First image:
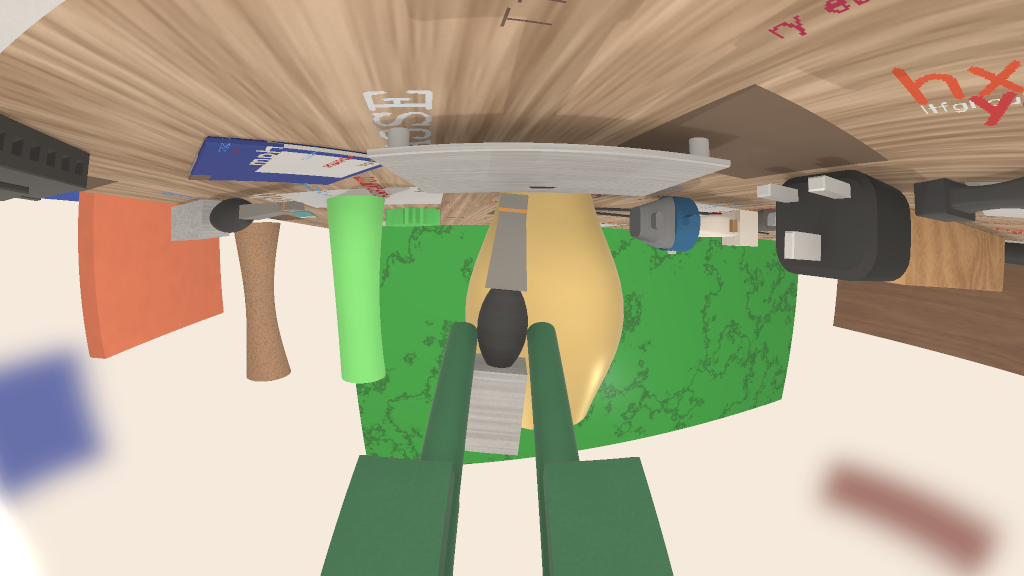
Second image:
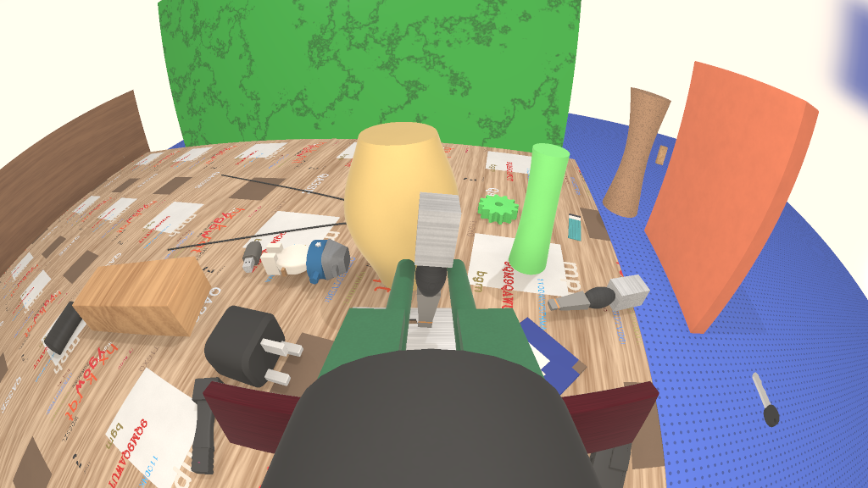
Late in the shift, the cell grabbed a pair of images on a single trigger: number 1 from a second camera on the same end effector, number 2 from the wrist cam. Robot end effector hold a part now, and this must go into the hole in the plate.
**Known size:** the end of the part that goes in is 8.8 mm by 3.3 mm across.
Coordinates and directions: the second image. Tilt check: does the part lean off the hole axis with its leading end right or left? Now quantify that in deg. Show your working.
Leading end at [424, 325]
50 mm back along its center line: [432, 264]
If it were straight, that would be at [423, 266]
The difference has a component of 8.9 px right
At about 1.92 px/mm, that's 8.9 / 1.92 = 4.6 mm
Its rear end leans asin(4.6 / 50) = 5° that way, so its leading end points left
Answer: left, 5°
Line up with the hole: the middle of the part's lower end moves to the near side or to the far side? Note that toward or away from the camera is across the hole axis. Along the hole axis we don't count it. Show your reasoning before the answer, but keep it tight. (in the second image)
The second image: leading end at [424, 325], hole at [410, 321]
The first image: leading end at [514, 194], hole at [542, 187]
Let g be the gap along the axis, d the offset away from the second image's camera, and s the offset to the right in the second image
s ≈ 8.9 mm
In the second image it looks -3.4 mm out along the axis: 0.62 g + 0.78 d - 0.03 s = -3.4
In the first image it looks 2.2 mm out along the axis: 0.99 g + 0.16 d = 2.2
Solving: g = 3.3 mm, d = -6.6 mm
Answer: far side
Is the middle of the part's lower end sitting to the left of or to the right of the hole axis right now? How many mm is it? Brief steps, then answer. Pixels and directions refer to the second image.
Leading end at [424, 325], hole at [410, 321]
Gap along the axis ≈ 3.3 mm
Pushed straight in, it lands at [424, 328]
Its miss has a component of 13.9 px right
Scale that way ≈ 1.56 px/mm
Offset = 13.9 / 1.56 = 8.9 mm
Answer: right, 8.9 mm
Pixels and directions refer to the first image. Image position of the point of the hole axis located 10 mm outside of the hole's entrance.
[542, 216]
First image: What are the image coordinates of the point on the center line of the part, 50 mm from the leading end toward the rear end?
[500, 345]
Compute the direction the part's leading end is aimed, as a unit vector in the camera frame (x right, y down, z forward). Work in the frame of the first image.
[0.09, -0.98, -0.16]
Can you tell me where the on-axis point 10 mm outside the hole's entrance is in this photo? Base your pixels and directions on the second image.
[409, 311]
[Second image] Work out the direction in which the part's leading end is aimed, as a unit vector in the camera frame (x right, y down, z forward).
[-0.09, 0.79, 0.60]
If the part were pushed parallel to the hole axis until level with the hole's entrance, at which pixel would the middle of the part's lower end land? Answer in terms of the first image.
[514, 184]
